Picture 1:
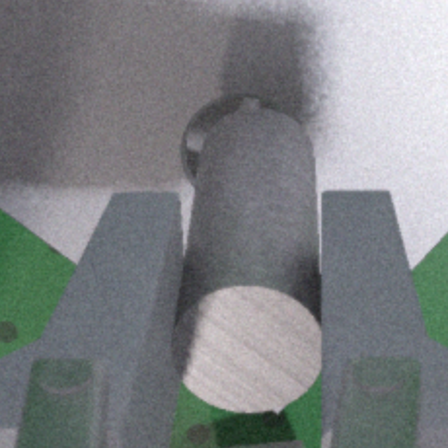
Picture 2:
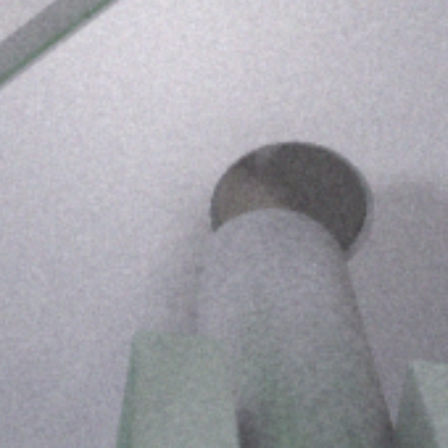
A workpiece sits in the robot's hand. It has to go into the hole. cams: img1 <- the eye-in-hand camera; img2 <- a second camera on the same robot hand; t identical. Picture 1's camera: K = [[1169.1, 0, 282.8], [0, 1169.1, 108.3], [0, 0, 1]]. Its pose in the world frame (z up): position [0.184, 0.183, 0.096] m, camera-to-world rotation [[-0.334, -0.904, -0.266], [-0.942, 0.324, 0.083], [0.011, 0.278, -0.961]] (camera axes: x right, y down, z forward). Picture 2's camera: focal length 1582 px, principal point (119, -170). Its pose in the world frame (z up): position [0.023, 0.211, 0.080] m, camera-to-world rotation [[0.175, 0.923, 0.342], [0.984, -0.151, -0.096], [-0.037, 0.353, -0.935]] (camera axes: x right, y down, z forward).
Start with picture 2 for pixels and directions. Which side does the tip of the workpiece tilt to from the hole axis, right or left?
Left
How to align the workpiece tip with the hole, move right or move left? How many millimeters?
3 mm right
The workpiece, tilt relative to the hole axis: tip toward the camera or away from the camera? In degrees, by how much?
8 degrees away
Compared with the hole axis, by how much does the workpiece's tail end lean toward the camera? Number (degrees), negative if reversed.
8
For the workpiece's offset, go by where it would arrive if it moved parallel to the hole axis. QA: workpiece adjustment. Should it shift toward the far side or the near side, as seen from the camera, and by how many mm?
Near side, 1 mm
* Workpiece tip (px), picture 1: (257, 160)
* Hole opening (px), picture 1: (241, 152)
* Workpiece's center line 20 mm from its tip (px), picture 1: (254, 228)
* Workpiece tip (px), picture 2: (271, 279)
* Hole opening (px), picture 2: (292, 212)
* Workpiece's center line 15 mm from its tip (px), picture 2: (284, 352)
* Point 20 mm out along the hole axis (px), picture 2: (304, 322)
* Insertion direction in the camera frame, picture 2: [0.04, -0.35, 0.93]
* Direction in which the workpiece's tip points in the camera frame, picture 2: [0.00, -0.22, 0.98]
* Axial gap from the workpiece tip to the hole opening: 10 mm
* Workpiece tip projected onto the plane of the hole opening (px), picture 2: (266, 224)
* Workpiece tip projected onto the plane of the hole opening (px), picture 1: (258, 139)
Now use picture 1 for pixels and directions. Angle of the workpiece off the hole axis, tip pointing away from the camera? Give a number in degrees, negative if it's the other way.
-8
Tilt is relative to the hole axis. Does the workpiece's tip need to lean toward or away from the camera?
It needs to lean away from the camera.
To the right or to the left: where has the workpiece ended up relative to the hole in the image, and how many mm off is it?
To the right, 2 mm
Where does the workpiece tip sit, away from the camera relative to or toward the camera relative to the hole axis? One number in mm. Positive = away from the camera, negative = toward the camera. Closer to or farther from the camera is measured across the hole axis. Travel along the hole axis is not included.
-2
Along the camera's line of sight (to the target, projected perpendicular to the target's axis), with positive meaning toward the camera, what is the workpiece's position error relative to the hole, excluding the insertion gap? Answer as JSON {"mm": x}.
{"mm": 2}
